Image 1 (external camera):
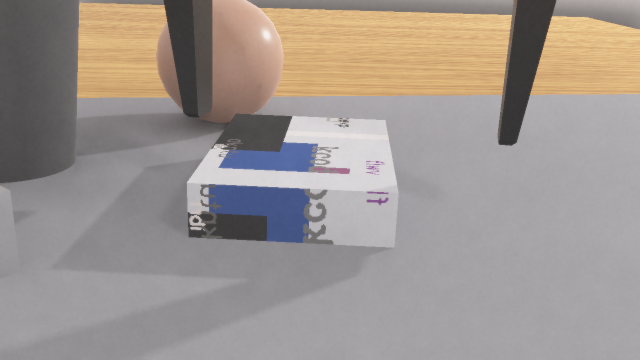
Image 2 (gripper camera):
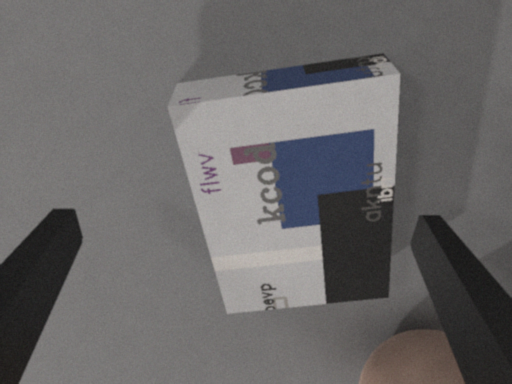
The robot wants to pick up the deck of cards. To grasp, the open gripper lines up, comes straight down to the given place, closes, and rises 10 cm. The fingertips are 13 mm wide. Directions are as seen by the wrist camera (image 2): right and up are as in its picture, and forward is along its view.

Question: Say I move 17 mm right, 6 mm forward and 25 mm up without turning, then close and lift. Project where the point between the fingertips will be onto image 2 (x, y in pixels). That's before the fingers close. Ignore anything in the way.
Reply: [301, 144]

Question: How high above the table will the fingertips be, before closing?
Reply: 8 mm

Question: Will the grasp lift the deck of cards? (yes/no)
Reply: yes

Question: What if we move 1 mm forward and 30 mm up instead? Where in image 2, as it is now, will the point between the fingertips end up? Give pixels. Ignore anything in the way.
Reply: [248, 126]

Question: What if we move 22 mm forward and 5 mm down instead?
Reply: [249, 234]

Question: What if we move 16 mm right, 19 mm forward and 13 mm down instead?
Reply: [295, 258]
